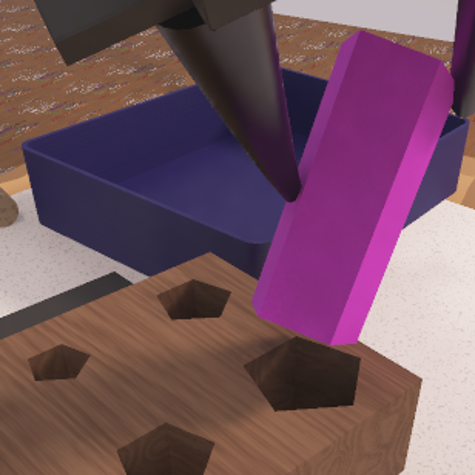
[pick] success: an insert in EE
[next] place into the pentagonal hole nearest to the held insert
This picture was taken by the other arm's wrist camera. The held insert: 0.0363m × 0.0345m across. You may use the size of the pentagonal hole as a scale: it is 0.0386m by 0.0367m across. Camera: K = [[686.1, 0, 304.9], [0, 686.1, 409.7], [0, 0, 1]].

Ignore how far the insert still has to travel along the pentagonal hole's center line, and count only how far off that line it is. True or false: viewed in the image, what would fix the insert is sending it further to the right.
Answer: True
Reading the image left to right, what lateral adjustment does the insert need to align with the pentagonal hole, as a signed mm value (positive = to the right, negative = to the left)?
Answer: +2.2 mm
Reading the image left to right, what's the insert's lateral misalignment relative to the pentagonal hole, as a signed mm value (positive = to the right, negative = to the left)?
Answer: -2.2 mm
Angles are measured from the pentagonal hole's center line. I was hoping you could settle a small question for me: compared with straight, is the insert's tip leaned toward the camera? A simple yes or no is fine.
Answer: Yes
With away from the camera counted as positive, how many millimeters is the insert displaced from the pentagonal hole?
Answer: 7.6 mm
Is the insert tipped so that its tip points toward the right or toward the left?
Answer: Its tip points toward the left.
